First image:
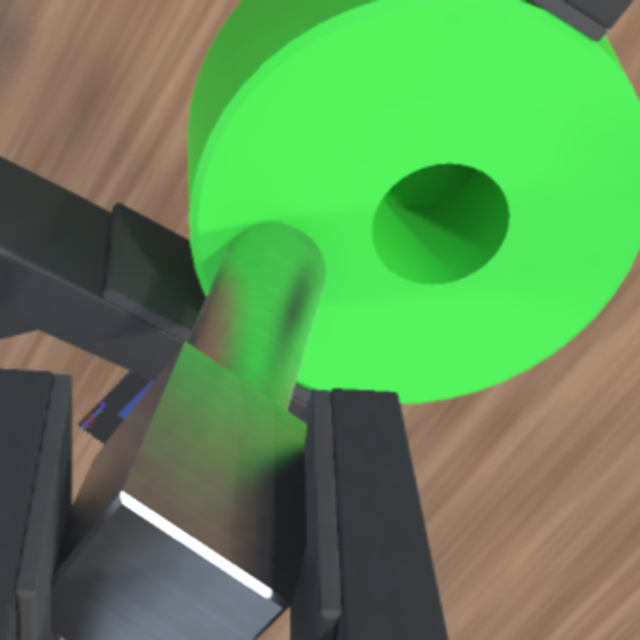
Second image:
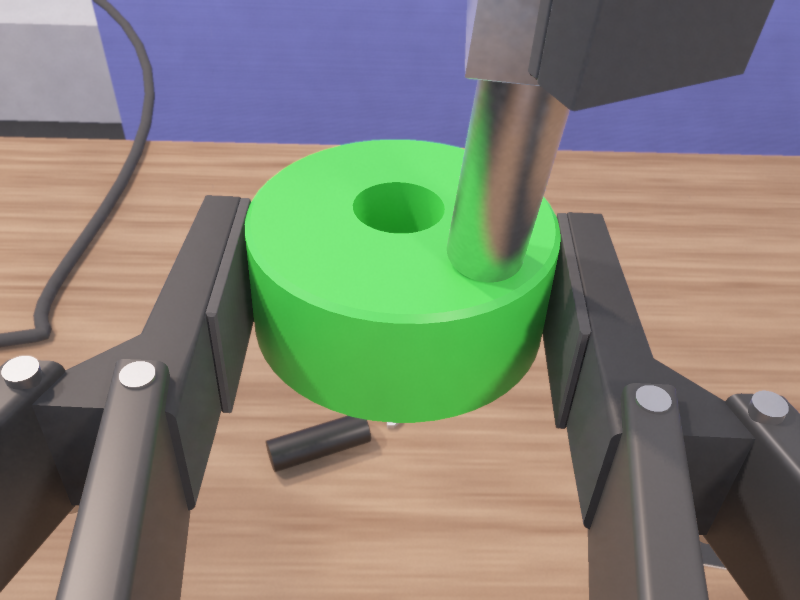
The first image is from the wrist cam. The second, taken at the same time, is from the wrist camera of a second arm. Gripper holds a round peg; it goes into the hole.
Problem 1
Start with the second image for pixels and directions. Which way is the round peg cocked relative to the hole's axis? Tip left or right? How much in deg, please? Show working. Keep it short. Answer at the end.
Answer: Tip at (485, 251)
30 mm back along its center line: (522, 99)
If it were straight, that would be at (508, 71)
The difference has a component of 13.6 px right
At about 7.68 px/mm, that's 13.6 / 7.68 = 1.8 mm
Its tail end leans asin(1.8 / 30) = 3° that way, so its tip points left
Final answer: Left, 3 degrees

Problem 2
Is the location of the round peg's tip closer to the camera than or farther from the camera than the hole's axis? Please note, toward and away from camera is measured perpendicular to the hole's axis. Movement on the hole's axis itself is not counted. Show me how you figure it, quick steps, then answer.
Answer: The second image: tip at (485, 251), hole at (398, 206)
The first image: tip at (274, 271), hole at (440, 225)
Let g be the gap along the axis, d the offset away from the second image's camera, and s the offset to the right in the second image
s ≈ 14.7 mm
In the second image it looks -6.4 mm out along the axis: 0.83 g + 0.55 d - 0.03 s = -6.4
In the first image it looks -19.6 mm across the axis (right is positive): 0.6 d - 0.8 s = -19.6
Solving: g = 1.5 mm, d = -13.1 mm
Final answer: Closer

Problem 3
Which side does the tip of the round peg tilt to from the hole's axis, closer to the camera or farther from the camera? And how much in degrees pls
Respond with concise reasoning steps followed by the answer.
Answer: If it were straight, the round peg would be seen about 54° from end-on
It's seen about 42° from end-on
Its tail end leans 54 - 42 = 12° closer to the camera, so its tip points farther from the camera
Final answer: Farther, 12 degrees
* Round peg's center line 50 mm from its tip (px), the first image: (187, 513)
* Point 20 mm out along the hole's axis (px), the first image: (465, 320)
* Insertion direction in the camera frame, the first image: [0.03, -0.67, 0.74]
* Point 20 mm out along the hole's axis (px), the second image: (403, 99)
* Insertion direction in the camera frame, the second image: [-0.04, 0.76, 0.64]
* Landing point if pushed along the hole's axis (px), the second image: (484, 259)
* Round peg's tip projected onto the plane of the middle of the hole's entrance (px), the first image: (273, 264)

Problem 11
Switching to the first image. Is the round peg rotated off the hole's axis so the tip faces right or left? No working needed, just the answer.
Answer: Right

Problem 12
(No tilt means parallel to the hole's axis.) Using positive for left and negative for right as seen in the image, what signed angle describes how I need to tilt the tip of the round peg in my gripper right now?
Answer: 11°

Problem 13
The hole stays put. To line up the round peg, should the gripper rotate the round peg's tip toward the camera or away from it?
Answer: Rotate the tip 7° toward the camera.

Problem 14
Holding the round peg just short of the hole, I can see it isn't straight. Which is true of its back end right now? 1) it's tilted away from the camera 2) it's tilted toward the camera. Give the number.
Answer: 2
